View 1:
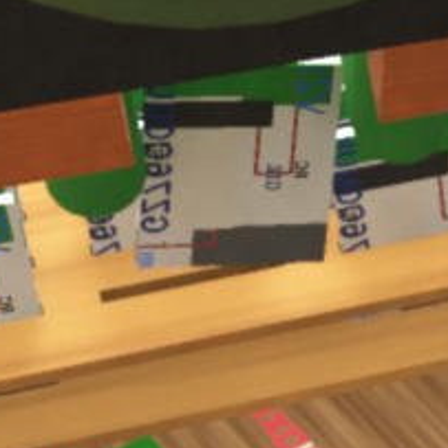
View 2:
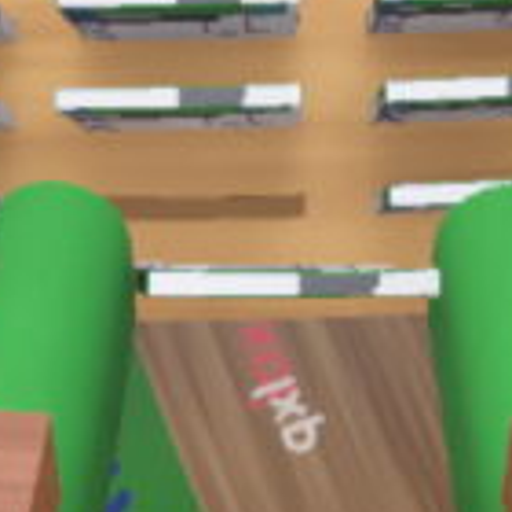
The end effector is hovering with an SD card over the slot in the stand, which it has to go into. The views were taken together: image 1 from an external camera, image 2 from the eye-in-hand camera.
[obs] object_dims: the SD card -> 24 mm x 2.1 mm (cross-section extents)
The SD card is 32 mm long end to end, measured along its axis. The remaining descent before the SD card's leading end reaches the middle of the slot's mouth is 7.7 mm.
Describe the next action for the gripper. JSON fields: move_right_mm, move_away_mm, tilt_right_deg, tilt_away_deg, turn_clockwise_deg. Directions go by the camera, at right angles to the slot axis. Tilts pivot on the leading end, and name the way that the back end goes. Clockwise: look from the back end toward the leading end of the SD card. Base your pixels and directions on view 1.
{"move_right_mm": -5.1, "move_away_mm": 7.1, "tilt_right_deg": -11, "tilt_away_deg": 0, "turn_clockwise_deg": -2}
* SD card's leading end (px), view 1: (230, 261)
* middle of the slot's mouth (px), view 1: (193, 278)
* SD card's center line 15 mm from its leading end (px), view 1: (237, 169)
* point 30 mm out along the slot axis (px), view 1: (159, 100)
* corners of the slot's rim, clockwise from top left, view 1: (98, 291), (282, 253), (286, 265), (101, 303)
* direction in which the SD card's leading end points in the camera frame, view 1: [-0.18, 0.79, 0.59]
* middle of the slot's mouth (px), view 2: (193, 208)
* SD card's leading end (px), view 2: (236, 275)
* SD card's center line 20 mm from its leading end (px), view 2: (271, 280)
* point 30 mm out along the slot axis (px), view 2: (170, 197)
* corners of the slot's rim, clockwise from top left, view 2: (82, 197), (304, 194), (305, 217), (82, 221)
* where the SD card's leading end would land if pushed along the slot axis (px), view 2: (238, 274)
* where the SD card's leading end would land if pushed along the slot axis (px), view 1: (238, 305)
